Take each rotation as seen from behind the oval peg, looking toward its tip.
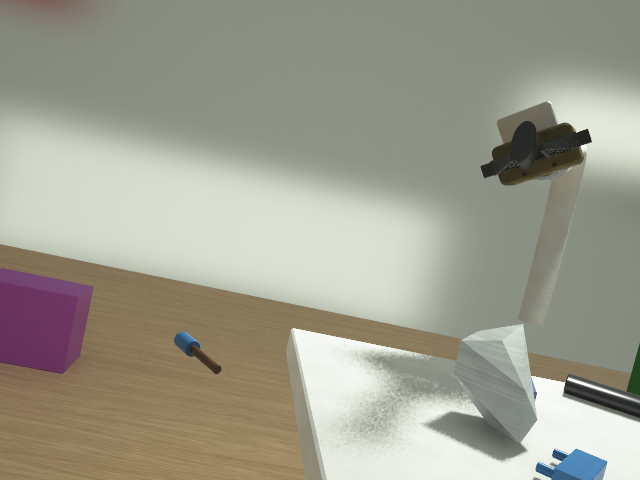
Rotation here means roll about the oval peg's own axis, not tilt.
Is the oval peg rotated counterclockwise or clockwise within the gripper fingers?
counterclockwise

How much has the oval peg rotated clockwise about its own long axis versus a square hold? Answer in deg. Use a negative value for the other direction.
-30
